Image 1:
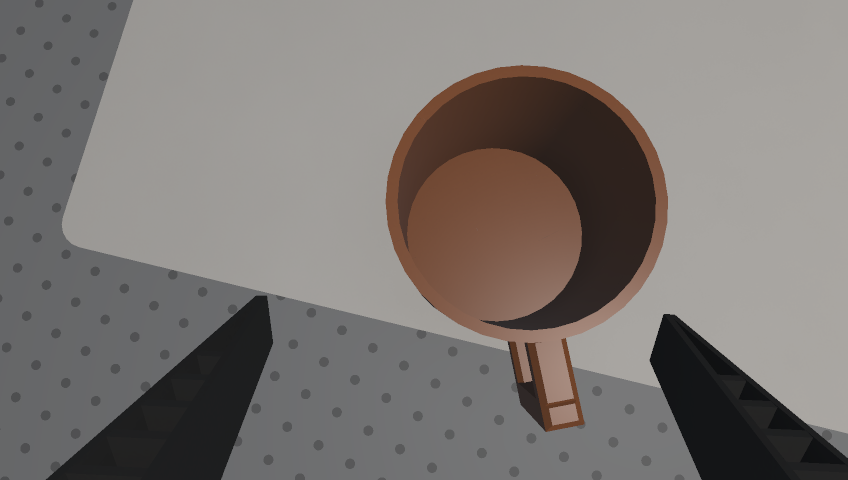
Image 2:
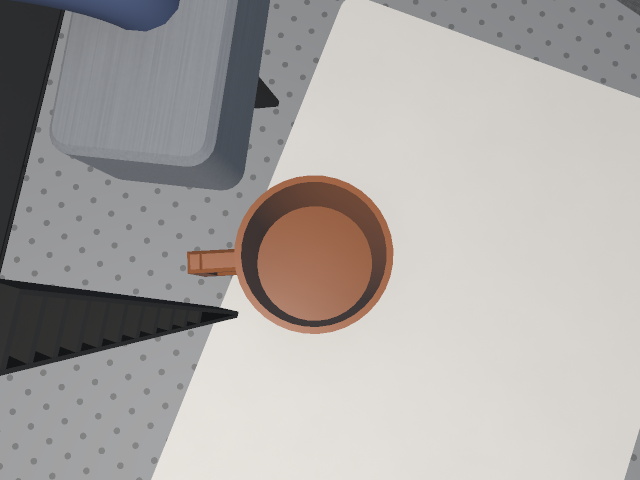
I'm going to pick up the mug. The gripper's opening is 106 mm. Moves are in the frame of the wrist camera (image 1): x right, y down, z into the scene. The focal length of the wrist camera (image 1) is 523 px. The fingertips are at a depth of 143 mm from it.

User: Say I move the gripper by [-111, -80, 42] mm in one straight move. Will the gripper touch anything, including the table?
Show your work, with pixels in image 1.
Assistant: Path of the gripper's tip: [462, 328] to [142, 83]
Height above the table: 81 mm to 49 mm
After 13 mm, a finger hits the mug at [611, 314].
Answer: Yes

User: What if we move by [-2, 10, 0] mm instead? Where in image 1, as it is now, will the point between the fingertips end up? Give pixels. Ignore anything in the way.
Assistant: [456, 366]

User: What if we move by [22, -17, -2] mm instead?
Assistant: [542, 268]

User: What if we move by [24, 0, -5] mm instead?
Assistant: [554, 331]

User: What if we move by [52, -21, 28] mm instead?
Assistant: [615, 249]
